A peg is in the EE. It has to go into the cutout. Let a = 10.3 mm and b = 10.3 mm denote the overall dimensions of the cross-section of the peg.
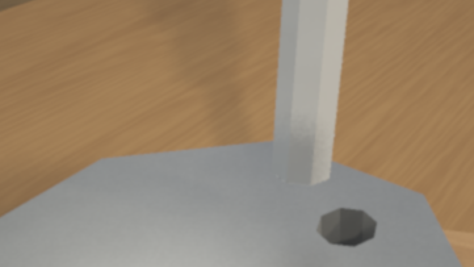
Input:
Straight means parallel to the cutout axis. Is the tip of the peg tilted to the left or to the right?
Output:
The tip is tilted to the left.

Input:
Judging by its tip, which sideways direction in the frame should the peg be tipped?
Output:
Right

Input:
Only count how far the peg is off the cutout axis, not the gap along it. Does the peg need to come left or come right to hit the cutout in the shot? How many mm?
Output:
Right, 8.5 mm

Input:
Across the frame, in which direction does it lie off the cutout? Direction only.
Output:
left

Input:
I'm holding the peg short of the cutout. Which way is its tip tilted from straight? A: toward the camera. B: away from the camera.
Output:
A

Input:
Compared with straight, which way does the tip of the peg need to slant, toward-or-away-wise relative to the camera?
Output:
Away from the camera

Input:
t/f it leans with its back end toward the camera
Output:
false
